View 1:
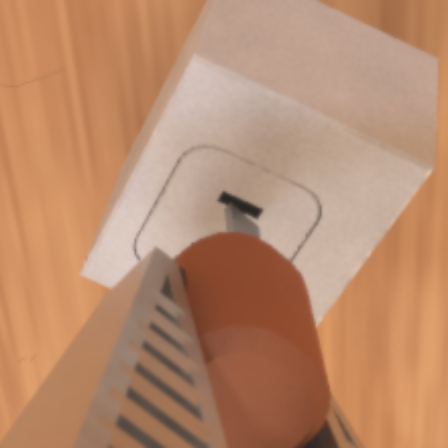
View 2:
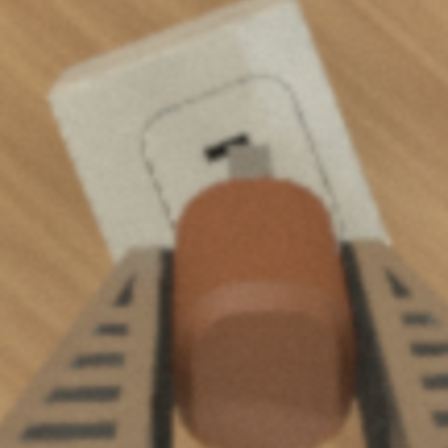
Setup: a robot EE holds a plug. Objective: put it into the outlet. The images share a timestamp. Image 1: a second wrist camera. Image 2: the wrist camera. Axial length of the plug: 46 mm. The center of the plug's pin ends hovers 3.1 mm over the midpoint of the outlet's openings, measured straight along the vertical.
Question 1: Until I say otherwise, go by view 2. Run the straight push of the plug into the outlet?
Not yet. Tilt the plug's rear end 17° up in the image, pivoting on its tip. Turn it 19° counterclockwise, as seen from its rear end. Shift the plug 0.8 mm left and 0.8 mm down in the image. Then slide it straight in.
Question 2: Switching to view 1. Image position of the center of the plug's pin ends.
[214, 242]
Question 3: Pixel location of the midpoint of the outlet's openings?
[224, 230]
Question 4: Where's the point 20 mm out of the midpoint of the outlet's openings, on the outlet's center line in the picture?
[202, 317]
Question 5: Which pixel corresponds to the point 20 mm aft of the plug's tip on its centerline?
[220, 310]
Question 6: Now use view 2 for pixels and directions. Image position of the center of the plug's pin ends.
[249, 185]
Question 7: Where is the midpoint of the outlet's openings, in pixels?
[242, 186]
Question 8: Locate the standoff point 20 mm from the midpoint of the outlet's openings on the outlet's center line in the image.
[249, 218]
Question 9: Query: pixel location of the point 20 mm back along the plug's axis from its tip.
[255, 260]
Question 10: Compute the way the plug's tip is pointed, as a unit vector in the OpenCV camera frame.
[-0.02, -0.37, 0.93]
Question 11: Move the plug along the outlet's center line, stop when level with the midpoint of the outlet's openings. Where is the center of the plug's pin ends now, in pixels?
[248, 180]
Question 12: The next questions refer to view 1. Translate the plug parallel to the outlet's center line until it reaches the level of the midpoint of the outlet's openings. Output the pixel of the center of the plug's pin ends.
[217, 229]
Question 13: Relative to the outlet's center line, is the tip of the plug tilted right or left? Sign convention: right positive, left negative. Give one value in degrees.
-10
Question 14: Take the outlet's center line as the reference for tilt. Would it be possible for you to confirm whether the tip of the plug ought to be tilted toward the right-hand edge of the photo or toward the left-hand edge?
It ought to be tilted toward the right-hand edge.
